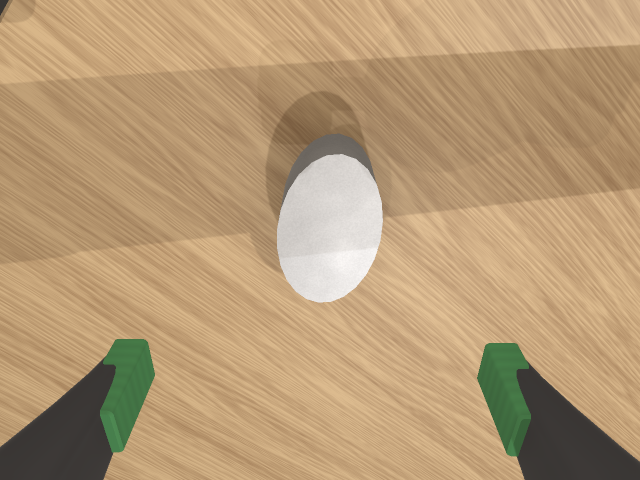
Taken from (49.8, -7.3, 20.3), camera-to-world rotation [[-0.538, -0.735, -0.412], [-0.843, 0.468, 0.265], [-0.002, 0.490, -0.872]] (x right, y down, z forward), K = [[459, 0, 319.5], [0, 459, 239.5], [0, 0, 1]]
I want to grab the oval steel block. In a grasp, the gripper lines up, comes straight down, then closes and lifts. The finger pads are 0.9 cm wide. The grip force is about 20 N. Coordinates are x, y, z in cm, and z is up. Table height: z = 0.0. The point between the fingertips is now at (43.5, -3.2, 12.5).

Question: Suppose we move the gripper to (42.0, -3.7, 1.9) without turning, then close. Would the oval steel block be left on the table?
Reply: No
